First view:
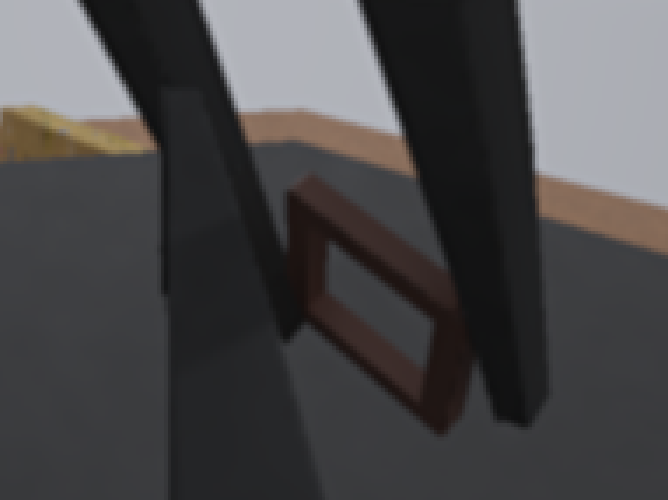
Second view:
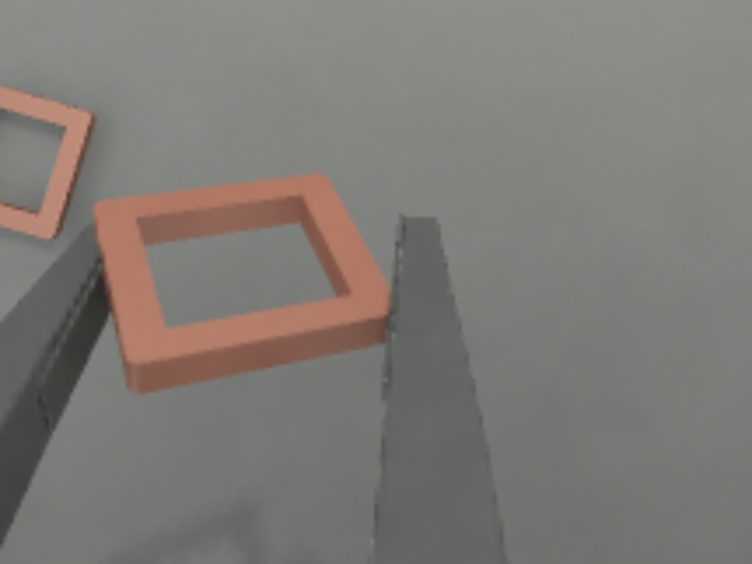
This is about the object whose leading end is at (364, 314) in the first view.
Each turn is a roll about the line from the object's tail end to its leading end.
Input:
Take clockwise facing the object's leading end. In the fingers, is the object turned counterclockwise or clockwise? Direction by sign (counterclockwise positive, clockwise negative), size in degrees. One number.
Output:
-24.1
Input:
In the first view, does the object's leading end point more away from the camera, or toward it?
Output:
toward
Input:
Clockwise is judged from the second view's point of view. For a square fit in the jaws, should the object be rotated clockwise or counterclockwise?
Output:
clockwise
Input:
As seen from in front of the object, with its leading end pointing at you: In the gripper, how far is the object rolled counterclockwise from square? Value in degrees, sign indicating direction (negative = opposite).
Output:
-24.1
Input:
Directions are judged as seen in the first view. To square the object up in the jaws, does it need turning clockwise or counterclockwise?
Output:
counterclockwise
